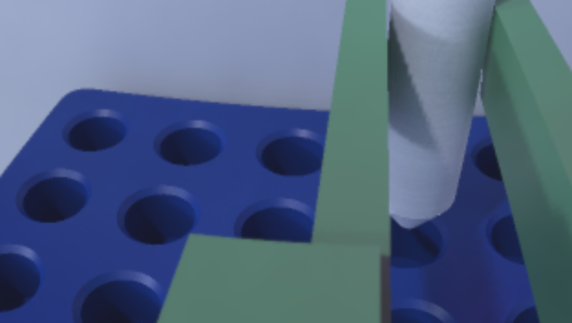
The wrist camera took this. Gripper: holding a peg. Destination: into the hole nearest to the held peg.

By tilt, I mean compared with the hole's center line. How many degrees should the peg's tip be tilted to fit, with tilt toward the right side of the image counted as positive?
2°
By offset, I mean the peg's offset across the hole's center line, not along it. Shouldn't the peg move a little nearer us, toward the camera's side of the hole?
No
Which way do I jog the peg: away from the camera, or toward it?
away
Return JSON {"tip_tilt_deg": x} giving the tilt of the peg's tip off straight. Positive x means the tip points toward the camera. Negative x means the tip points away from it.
{"tip_tilt_deg": -2}
